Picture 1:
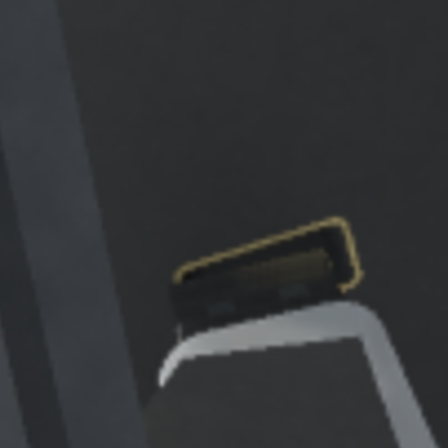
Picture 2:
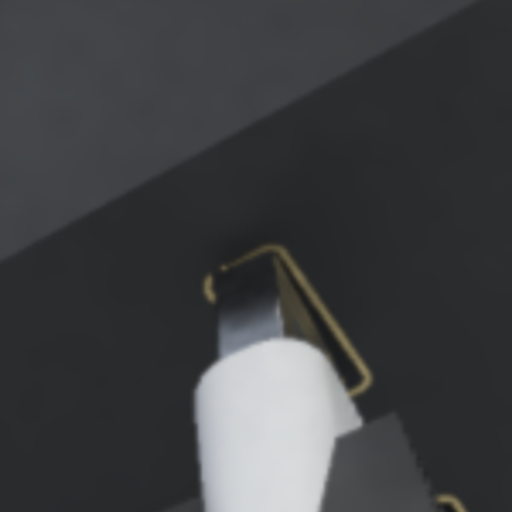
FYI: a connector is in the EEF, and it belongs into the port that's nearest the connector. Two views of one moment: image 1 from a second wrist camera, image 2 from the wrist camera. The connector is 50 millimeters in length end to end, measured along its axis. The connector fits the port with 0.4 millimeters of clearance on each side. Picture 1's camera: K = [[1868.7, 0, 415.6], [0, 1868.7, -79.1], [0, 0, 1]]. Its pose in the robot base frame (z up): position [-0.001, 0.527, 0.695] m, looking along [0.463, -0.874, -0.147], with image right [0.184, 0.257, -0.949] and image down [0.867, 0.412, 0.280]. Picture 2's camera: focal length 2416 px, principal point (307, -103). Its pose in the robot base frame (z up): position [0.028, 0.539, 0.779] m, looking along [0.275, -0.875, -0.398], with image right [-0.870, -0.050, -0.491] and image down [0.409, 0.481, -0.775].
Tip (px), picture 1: (250, 291)
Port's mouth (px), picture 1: (268, 276)
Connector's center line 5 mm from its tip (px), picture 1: (260, 322)
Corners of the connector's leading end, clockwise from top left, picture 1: (166, 283), (324, 246), (333, 299), (176, 336)
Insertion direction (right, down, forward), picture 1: [-0.22, -0.26, 0.94]
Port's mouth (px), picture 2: (288, 333)
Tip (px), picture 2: (278, 328)
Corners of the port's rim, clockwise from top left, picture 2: (206, 283), (275, 246), (368, 381), (301, 416)
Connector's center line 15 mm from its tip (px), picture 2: (299, 469)
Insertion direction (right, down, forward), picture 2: [-0.09, -0.41, 0.91]
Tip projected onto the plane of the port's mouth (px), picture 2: (276, 315)
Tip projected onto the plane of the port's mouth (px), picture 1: (248, 282)
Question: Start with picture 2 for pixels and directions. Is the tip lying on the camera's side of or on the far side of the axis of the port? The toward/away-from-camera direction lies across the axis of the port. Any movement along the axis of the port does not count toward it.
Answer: Camera's side
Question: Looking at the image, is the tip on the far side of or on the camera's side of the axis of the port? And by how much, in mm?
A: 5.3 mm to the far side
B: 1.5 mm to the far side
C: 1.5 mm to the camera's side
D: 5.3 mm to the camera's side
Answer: C
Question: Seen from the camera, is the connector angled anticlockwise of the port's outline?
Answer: No
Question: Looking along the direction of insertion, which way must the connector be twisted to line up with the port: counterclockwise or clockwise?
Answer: counterclockwise
